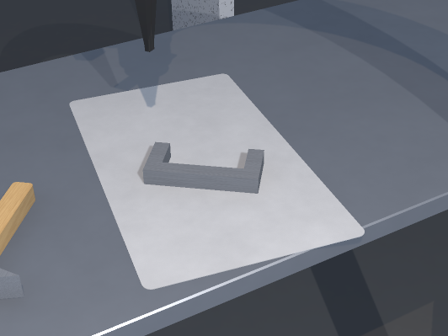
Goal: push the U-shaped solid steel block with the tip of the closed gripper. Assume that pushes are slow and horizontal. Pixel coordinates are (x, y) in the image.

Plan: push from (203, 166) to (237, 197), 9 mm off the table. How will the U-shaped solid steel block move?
It slides, and turns clockwise by about 20° (seen from above).
